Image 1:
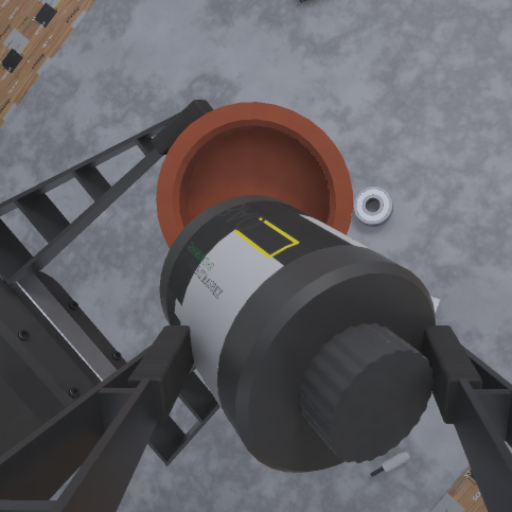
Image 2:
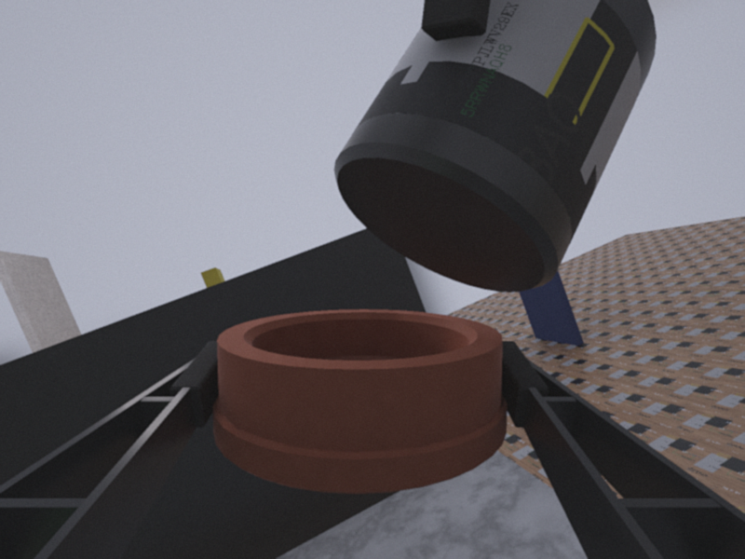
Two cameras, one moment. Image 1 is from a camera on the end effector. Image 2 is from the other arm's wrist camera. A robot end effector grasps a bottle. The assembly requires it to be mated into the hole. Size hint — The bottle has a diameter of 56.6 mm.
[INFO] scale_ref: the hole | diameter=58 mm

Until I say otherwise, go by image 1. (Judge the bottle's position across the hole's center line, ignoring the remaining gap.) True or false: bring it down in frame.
False
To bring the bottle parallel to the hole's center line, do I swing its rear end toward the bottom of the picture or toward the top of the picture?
up
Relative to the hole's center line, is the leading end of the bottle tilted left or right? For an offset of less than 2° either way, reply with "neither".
left
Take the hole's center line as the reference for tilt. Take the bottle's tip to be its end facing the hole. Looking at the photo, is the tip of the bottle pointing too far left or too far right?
It's pointing too far left.
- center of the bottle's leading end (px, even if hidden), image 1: [243, 276]
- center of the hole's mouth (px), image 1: [253, 204]
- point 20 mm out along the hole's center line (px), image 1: [246, 208]
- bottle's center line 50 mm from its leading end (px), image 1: [323, 351]
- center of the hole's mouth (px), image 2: [361, 330]
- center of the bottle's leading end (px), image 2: [433, 233]
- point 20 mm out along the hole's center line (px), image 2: [361, 256]
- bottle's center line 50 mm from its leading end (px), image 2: [519, 77]
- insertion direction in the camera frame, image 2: [0.00, 1.00, 0.08]
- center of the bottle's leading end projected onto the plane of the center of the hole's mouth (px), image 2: [432, 341]
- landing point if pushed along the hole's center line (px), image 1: [253, 262]
